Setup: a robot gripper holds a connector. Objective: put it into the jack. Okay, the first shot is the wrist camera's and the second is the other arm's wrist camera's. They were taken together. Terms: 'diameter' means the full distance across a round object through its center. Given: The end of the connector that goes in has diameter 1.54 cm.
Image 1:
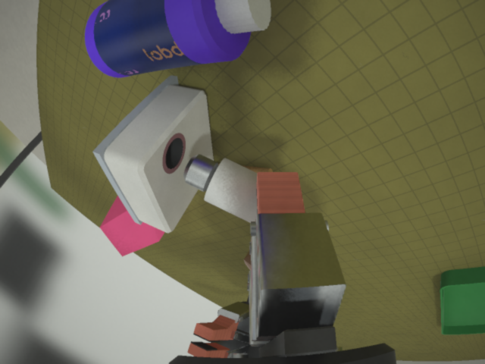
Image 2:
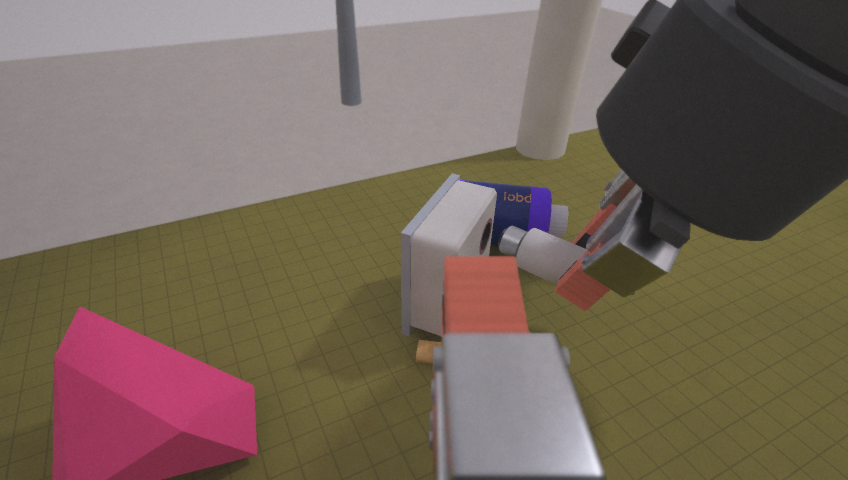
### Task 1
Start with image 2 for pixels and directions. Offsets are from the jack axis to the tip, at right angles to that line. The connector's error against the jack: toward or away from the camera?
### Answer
Toward

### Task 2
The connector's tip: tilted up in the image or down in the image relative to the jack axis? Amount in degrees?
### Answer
9 deg up

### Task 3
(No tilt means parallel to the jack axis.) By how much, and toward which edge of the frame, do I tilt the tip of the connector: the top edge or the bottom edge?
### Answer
9° toward the bottom edge

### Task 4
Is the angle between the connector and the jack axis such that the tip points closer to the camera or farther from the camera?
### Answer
Farther

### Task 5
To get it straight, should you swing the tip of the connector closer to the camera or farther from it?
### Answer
closer
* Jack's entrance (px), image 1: (174, 153)
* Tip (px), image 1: (188, 166)
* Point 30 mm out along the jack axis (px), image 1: (229, 171)
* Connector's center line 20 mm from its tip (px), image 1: (226, 184)
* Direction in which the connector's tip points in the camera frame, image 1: [-0.90, -0.43, 0.03]
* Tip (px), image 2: (503, 237)
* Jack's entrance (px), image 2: (485, 236)
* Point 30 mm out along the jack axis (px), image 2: (539, 250)
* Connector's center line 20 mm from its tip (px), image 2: (536, 252)
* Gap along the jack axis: 10 mm
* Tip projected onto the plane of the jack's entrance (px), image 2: (485, 232)
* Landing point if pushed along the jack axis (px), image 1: (171, 160)

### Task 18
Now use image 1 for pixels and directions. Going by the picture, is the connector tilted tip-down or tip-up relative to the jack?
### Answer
tip-up

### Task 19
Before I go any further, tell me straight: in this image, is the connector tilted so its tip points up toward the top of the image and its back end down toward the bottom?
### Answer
Yes
